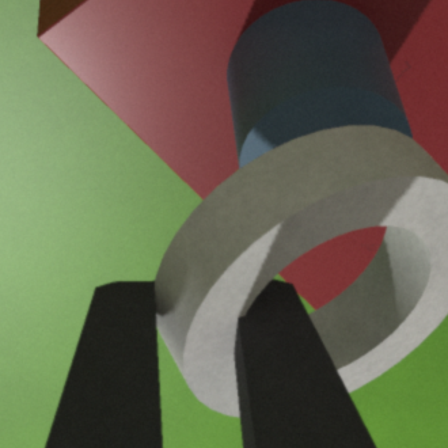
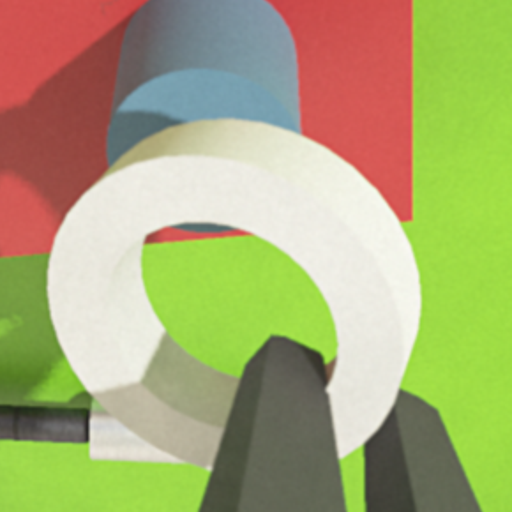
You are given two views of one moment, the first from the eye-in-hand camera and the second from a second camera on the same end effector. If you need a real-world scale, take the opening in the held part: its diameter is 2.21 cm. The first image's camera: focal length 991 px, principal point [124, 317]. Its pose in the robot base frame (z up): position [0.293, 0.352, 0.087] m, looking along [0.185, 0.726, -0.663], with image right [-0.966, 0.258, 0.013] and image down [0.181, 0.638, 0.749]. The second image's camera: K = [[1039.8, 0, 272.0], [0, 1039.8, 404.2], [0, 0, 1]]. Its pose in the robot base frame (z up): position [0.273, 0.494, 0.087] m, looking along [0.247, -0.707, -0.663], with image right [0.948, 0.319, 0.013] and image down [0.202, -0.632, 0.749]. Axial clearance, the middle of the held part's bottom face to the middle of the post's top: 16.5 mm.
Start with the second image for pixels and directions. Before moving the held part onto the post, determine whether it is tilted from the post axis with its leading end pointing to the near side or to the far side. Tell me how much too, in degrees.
Far side, 10°
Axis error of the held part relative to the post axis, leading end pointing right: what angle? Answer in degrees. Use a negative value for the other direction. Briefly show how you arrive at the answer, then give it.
Leading end at [247, 286]
10 mm back along its center line: [213, 342]
If it were straight, that would be at [246, 361]
The difference has a component of 33.7 px left
At about 11.17 px/mm, that's 33.7 / 11.17 = 3.0 mm
Its tail end leans asin(3.0 / 10) = 17° that way, so its leading end points right
=> 17
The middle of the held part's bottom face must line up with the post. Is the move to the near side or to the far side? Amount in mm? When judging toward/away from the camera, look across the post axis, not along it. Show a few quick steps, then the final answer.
The second image: leading end at [247, 286], post at [204, 156]
The first image: leading end at [296, 255], post at [325, 158]
Let g be the gap along the axis, d the offset away from the second image's camera, and s the offset to the right in the second image
s ≈ 4.6 mm
In the second image it looks 11.9 mm out along the axis: 0.58 g + 0.82 d - 0.03 s = 11.9
In the first image it looks 9.2 mm out along the axis: 0.66 g - 0.74 d + 0.16 s = 9.2
Solving: g = 16.3 mm, d = 3.1 mm
=> Near side, 3.1 mm
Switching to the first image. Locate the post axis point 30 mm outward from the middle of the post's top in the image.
[370, 354]
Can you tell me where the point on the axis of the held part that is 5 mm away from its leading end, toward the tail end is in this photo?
[319, 287]
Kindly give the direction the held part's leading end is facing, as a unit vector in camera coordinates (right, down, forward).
[-0.36, -0.70, 0.62]
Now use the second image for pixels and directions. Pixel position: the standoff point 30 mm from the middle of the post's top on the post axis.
[193, 364]
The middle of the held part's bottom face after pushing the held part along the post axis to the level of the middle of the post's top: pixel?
[247, 183]
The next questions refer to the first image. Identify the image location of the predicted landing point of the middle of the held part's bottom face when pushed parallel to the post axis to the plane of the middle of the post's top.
[278, 156]
